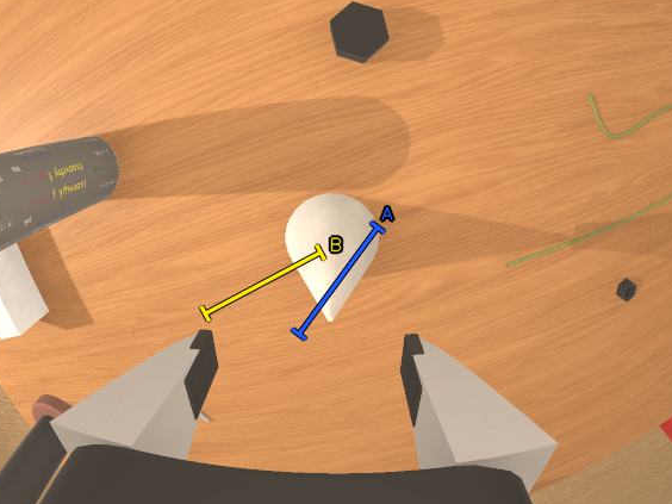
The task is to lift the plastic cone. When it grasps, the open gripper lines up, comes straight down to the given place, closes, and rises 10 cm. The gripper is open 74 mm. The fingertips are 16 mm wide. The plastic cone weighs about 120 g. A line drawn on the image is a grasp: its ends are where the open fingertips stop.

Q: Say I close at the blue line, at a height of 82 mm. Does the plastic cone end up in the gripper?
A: Yes.
